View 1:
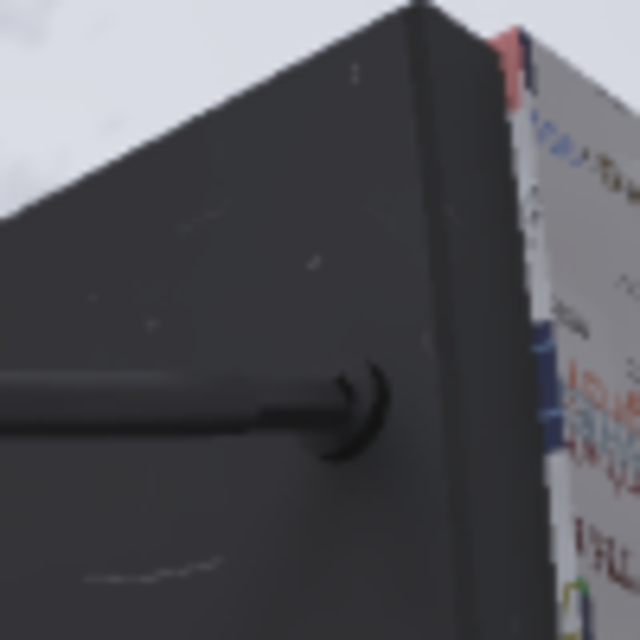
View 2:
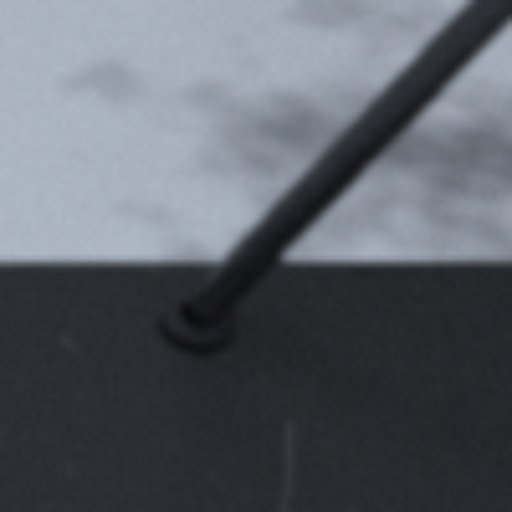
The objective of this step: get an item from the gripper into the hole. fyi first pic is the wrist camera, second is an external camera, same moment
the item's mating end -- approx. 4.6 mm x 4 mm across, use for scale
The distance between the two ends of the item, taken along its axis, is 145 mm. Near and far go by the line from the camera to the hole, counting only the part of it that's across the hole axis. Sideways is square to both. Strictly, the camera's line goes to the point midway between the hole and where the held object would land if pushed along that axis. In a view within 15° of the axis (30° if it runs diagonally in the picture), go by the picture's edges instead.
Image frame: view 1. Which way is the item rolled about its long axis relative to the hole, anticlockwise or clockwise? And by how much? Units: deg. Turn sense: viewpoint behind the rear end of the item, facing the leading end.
Unclear from this view: somewhere between 40° clockwise and 4° clockwise. I'd look again from closer, or from another side.
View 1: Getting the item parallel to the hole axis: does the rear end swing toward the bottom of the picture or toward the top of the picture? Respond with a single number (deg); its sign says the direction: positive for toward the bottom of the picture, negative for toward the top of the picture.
-20
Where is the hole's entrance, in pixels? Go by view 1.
[332, 403]
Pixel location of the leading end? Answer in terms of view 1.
[330, 405]
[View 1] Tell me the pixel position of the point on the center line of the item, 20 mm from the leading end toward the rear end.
[140, 406]
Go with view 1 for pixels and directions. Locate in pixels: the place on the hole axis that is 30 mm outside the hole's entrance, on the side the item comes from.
[73, 259]
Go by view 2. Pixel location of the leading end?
[205, 306]
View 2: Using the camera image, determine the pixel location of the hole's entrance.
[199, 314]
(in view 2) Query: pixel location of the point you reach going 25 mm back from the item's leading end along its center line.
[313, 194]
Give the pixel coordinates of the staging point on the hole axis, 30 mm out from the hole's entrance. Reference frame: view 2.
[240, 129]
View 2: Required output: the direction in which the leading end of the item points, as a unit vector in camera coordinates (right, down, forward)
[-0.51, 0.47, 0.72]
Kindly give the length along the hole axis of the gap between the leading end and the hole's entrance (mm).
0.8 mm
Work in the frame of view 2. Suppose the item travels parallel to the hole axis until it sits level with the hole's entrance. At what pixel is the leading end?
[204, 311]
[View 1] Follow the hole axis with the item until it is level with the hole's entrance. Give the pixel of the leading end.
[337, 409]
